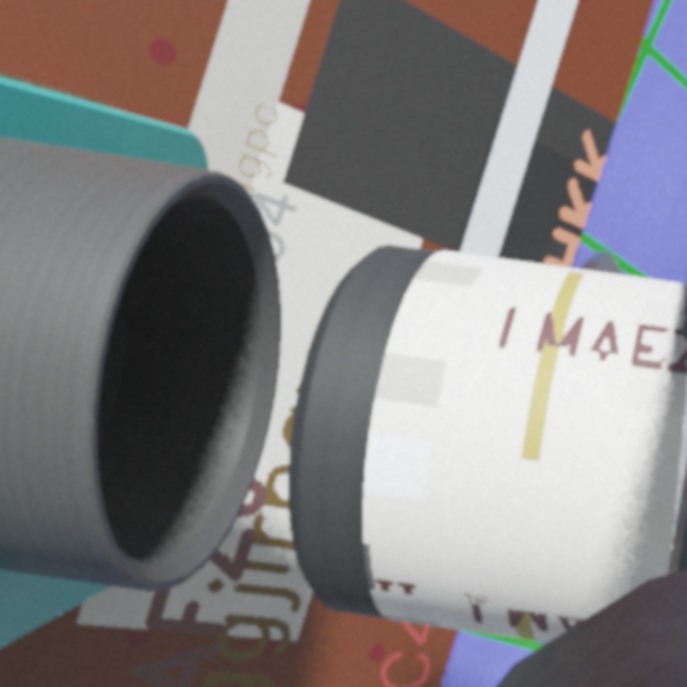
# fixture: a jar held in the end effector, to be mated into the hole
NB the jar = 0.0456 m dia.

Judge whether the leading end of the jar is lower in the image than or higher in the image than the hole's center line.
Lower

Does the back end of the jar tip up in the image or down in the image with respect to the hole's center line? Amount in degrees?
Up, 0.7°

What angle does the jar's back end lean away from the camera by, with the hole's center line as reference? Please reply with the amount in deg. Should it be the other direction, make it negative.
-2.6

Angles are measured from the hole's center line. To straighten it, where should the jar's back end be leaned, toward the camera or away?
It should be leaned away from the camera.

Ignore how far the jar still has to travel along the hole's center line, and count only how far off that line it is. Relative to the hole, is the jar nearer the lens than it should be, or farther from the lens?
Nearer

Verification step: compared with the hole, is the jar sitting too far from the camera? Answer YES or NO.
NO
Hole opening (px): (204, 383)
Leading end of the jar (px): (356, 426)
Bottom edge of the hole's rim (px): (174, 564)
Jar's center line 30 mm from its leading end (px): (594, 458)
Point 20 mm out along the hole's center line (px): (360, 407)
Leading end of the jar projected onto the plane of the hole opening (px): (186, 400)
